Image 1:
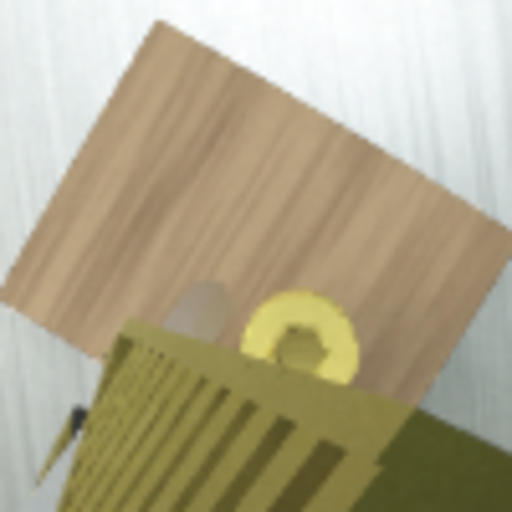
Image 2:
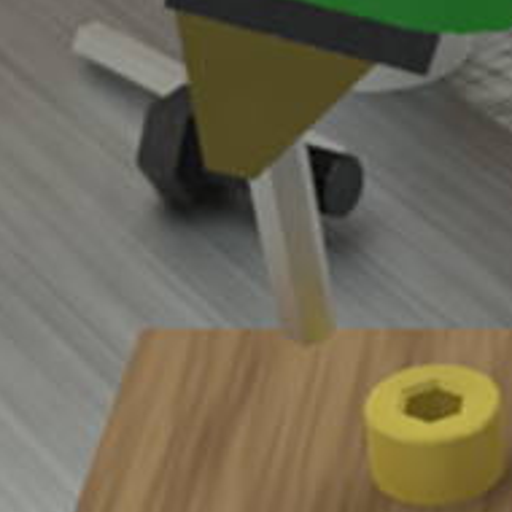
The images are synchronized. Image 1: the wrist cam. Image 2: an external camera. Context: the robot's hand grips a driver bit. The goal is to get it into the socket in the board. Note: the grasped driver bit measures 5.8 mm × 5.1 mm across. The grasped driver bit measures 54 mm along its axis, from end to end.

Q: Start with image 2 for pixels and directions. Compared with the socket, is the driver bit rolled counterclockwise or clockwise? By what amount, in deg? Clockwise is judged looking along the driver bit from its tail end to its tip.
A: clockwise, 1°
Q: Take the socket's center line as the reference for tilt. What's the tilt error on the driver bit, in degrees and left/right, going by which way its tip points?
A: 3° right
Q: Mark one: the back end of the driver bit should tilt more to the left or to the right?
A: right
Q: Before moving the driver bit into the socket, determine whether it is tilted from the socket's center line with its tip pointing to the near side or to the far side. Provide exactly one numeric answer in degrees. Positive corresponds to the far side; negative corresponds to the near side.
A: 15
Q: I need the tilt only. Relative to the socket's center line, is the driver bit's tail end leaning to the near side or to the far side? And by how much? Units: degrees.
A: near side, 15°
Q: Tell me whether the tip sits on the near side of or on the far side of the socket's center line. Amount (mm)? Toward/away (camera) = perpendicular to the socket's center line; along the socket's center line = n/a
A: far side, 2.6 mm
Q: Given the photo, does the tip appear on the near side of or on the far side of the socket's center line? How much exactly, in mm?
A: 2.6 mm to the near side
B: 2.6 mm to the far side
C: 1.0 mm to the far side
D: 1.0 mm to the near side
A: B
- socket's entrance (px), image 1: (299, 353)
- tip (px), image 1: (209, 302)
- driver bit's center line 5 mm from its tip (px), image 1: (199, 317)
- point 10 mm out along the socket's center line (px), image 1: (299, 366)
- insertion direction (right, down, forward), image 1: [0.17, -0.13, 0.98]
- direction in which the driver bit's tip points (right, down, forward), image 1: [0.30, -0.36, 0.89]
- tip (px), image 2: (309, 327)
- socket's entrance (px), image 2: (433, 400)
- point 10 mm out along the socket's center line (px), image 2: (426, 316)
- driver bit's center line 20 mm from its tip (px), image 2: (281, 185)
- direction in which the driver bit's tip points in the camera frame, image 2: [0.01, 0.66, 0.75]
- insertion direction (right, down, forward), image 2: [0.01, 0.84, 0.55]
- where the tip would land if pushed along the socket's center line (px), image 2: (317, 397)
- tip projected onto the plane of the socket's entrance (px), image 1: (215, 296)
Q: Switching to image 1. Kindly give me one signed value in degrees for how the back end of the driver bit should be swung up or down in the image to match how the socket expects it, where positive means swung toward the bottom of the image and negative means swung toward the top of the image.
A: -13°
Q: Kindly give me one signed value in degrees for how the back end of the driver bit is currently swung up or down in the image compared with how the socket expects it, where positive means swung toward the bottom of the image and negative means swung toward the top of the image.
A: +13°
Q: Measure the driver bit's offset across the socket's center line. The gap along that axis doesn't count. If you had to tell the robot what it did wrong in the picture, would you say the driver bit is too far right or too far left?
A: I'd say it's too far left.
